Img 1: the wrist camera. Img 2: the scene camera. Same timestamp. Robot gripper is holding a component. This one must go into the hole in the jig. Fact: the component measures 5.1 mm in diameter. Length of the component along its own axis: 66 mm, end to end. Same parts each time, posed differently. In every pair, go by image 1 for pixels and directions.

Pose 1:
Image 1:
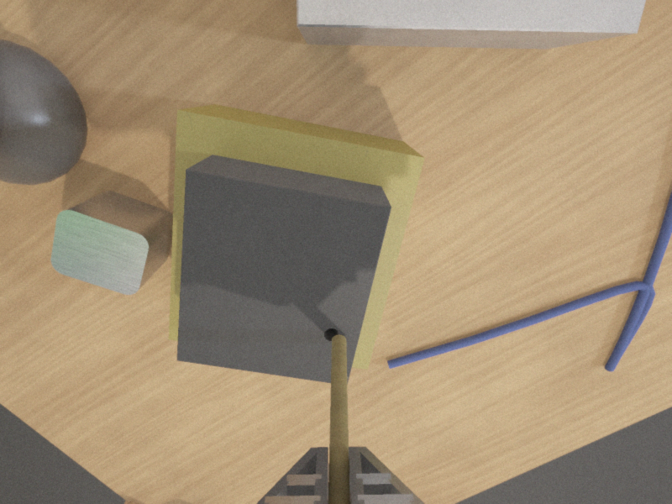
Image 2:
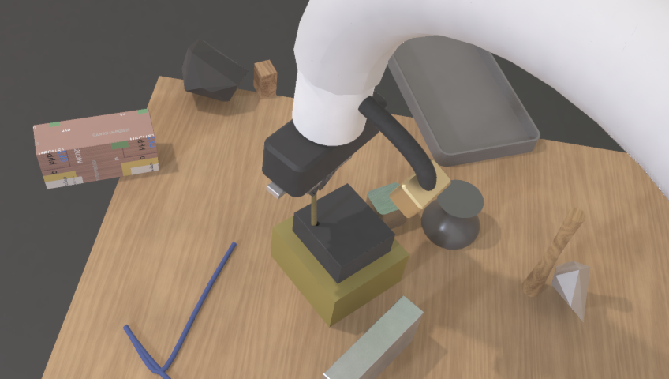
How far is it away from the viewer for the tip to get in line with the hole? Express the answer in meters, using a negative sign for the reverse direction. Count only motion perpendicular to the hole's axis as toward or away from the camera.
-0.0014
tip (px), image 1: [339, 340]
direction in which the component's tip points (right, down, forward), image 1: [0.01, -0.49, 0.87]

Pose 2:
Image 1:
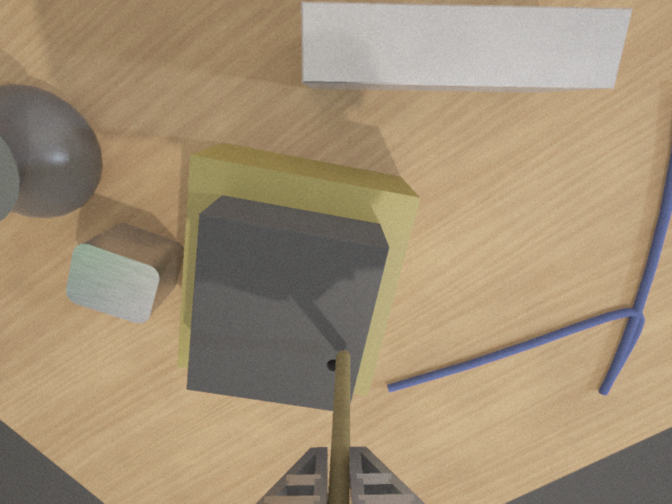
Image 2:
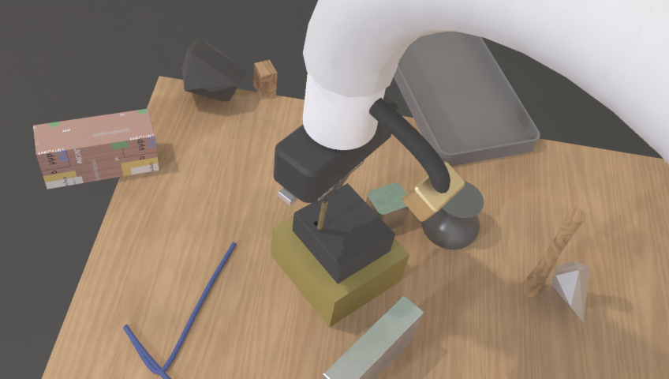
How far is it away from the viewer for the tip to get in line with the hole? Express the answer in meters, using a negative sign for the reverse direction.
0.0068
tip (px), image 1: [343, 356]
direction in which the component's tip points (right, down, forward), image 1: [0.03, -0.35, 0.94]

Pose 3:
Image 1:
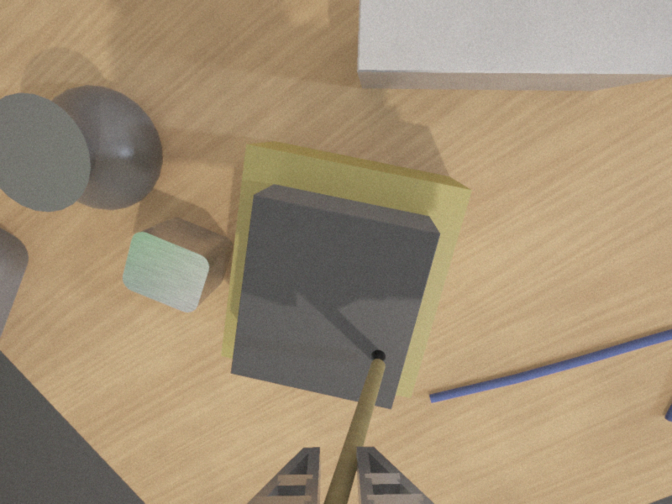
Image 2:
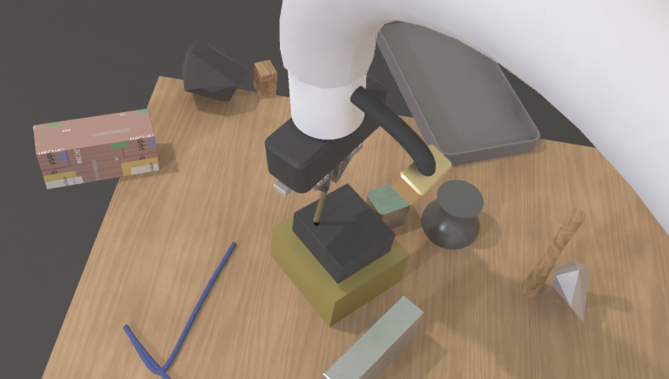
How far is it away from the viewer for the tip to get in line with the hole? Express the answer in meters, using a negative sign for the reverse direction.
-0.0013
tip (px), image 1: [378, 365]
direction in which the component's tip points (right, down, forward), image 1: [0.26, -0.28, 0.92]

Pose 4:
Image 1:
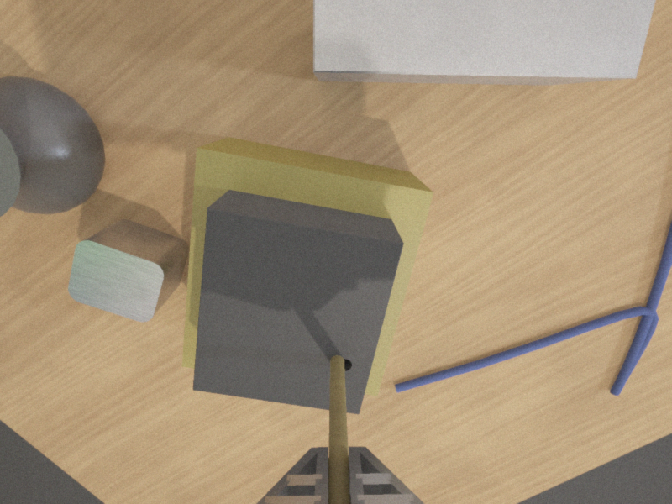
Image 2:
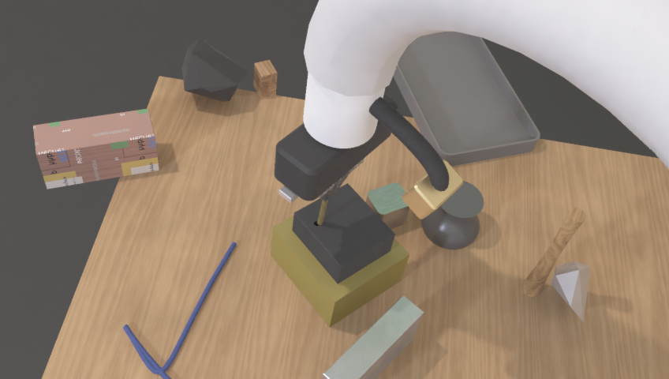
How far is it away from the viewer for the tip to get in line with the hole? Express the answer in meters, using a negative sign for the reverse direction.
0.0018
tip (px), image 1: [337, 361]
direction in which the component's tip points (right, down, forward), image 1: [-0.01, -0.31, 0.95]

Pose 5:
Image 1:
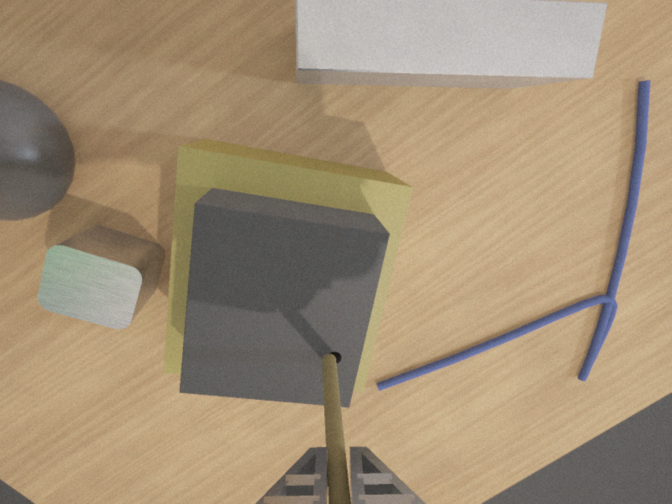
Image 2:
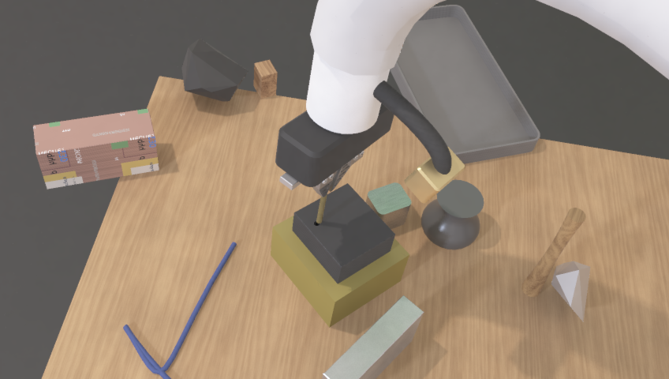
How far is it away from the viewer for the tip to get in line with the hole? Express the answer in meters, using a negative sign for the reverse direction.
0.0010
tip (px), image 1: [328, 360]
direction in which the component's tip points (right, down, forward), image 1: [-0.06, -0.32, 0.95]
